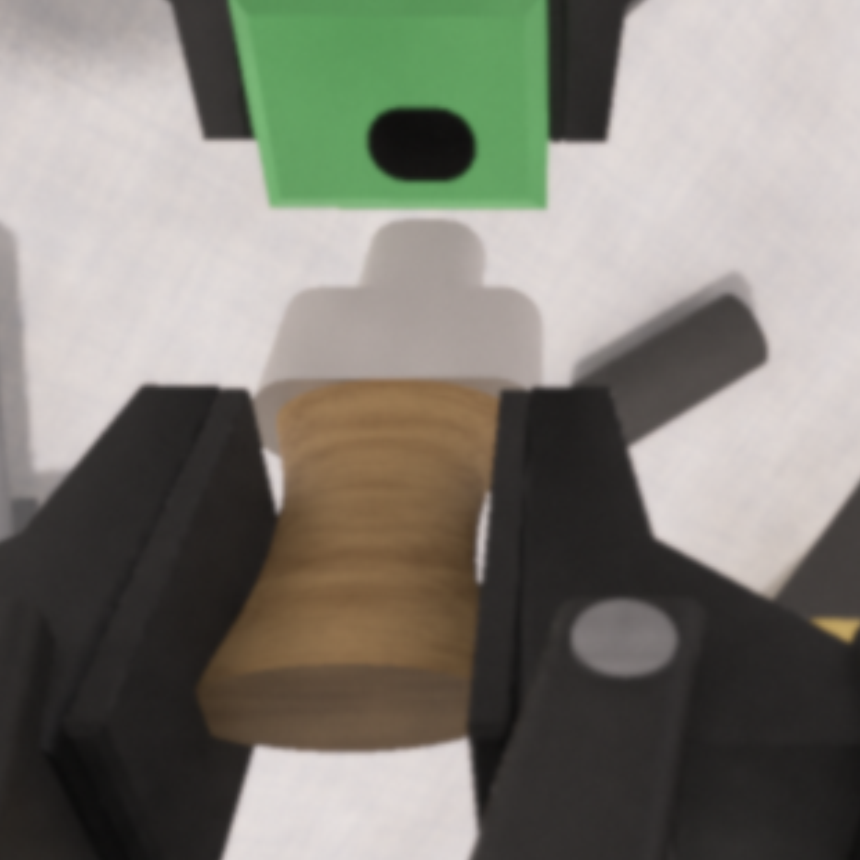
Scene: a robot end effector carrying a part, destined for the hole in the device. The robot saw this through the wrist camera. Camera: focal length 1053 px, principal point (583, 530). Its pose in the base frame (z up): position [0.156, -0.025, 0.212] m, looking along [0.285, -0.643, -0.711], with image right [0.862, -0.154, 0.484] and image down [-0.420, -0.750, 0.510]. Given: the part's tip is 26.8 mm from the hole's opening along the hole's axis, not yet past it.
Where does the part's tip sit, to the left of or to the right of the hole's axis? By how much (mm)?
Right, 3 mm
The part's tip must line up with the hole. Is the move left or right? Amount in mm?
Left, 3 mm
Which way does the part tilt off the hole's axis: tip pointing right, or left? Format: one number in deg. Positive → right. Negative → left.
-1.2
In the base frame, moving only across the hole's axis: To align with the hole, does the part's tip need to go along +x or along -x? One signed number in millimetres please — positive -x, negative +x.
3
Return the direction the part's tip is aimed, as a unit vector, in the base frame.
[0.47, 0.02, -0.88]
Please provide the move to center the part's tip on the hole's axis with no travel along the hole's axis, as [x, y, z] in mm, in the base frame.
[-2.9, 0.8, -1.6]
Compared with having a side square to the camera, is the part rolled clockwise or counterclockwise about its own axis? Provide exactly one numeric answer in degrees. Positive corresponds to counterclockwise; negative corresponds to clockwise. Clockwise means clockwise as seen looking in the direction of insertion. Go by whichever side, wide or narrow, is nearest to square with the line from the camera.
14.1
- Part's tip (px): (427, 252)
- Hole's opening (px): (421, 145)
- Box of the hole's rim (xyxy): [366, 106, 476, 182]
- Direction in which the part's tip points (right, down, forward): [-0.03, -0.66, 0.75]
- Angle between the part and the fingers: 1.8°
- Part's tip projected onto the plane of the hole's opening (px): (451, 147)
